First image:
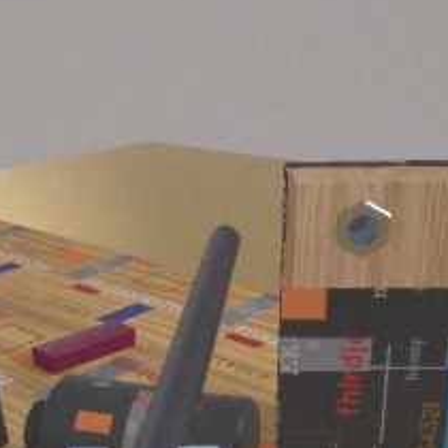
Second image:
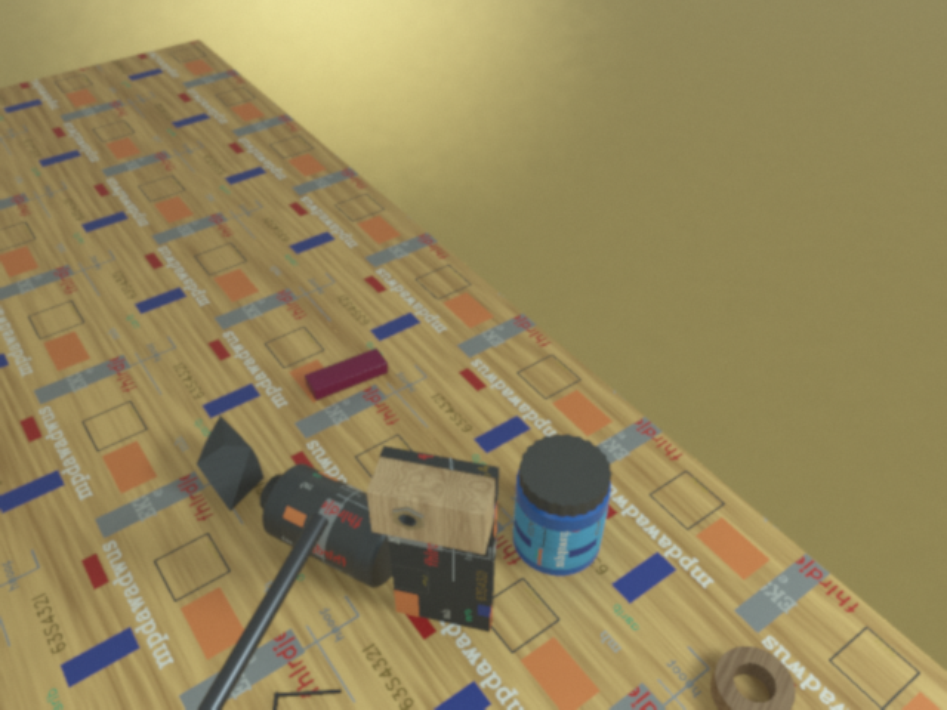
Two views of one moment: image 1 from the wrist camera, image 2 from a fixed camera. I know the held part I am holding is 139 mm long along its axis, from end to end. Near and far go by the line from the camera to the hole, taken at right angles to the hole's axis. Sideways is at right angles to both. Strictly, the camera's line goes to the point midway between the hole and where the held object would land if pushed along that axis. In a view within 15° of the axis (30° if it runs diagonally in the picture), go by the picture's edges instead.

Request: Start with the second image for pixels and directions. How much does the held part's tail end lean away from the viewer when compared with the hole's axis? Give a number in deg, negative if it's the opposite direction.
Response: 6
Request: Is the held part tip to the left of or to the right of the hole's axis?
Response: left
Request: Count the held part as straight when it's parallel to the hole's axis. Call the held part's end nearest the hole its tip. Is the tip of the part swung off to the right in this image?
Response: Yes.
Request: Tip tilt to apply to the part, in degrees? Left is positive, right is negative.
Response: +6°
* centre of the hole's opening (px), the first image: [363, 230]
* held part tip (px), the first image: [225, 240]
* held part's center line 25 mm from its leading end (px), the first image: [215, 270]
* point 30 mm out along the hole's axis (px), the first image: [384, 258]
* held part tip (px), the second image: [320, 518]
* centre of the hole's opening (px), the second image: [407, 520]
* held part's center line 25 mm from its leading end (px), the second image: [296, 559]
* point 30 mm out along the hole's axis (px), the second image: [390, 570]
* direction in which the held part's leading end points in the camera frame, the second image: [0.35, -0.69, 0.64]
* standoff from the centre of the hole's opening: 0.0092 m
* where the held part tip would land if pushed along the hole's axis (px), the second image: [326, 504]
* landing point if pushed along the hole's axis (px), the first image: [224, 232]
